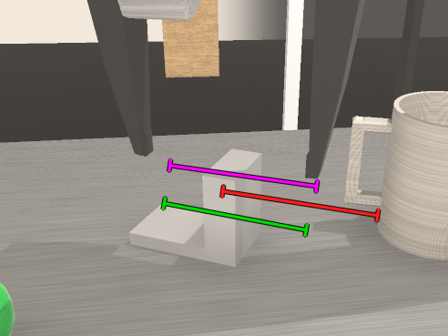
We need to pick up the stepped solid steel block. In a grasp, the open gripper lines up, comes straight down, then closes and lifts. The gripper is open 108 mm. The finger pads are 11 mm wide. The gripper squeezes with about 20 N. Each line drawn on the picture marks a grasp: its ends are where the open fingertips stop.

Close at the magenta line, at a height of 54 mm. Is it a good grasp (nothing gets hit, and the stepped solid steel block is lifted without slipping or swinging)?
Yes.
